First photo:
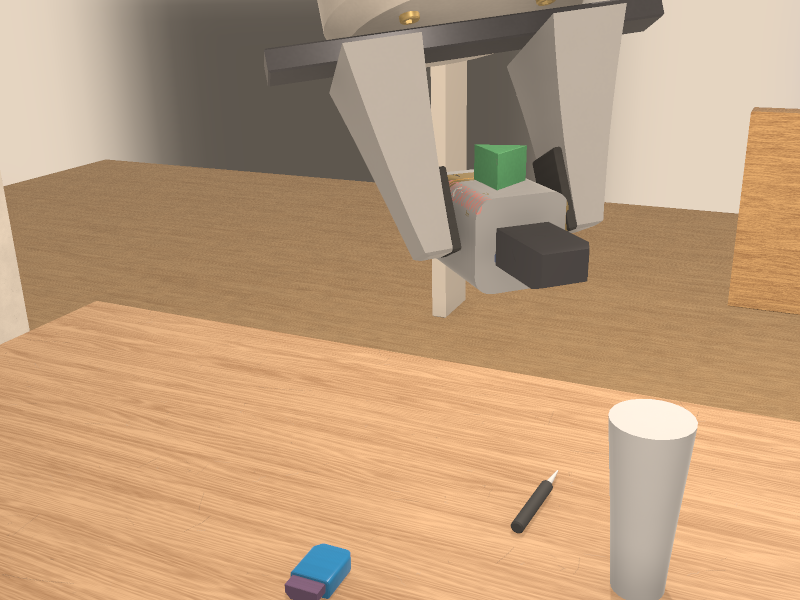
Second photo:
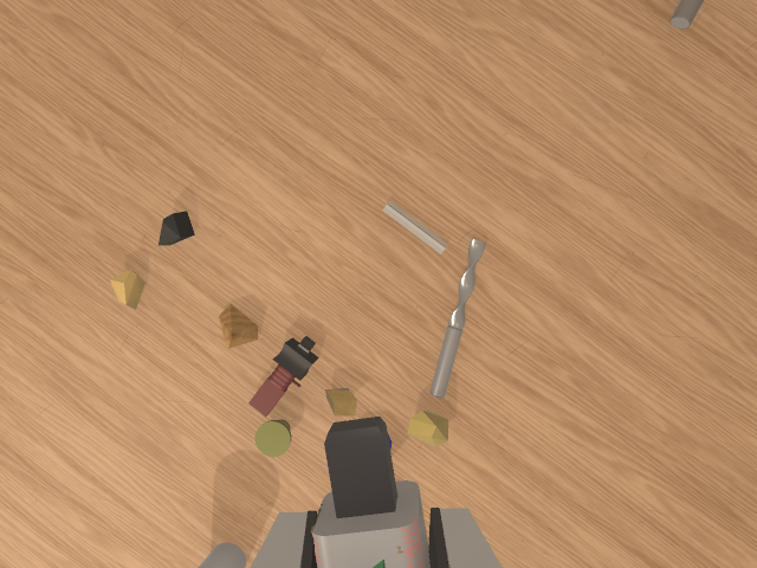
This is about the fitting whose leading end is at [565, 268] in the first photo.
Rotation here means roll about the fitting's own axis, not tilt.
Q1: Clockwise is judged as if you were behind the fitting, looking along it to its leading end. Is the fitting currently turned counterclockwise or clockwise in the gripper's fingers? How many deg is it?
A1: counterclockwise, 6°

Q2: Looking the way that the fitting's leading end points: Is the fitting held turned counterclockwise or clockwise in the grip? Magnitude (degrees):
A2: counterclockwise, 6°

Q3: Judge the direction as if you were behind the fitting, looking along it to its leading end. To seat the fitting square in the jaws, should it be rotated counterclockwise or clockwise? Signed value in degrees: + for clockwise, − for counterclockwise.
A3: +6
